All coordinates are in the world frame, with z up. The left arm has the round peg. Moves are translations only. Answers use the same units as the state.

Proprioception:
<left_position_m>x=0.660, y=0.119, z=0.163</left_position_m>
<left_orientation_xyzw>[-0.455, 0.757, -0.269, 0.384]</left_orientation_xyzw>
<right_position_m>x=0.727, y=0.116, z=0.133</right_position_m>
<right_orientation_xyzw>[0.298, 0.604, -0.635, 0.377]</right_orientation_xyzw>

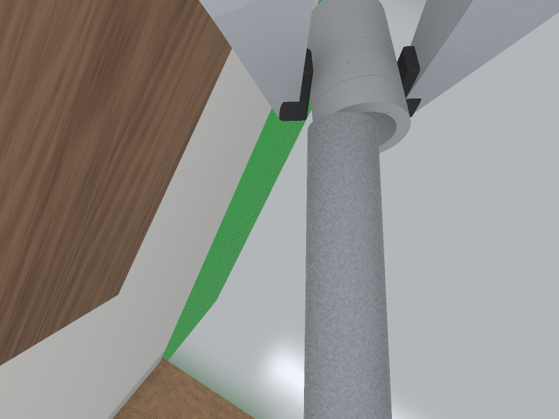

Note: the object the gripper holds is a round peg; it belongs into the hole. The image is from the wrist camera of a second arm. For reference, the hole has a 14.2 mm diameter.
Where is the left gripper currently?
x=0.660, y=0.119, z=0.163

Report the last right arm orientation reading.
[0.298, 0.604, -0.635, 0.377]

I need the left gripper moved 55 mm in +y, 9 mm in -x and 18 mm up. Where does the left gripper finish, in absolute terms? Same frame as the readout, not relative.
x=0.651, y=0.174, z=0.181
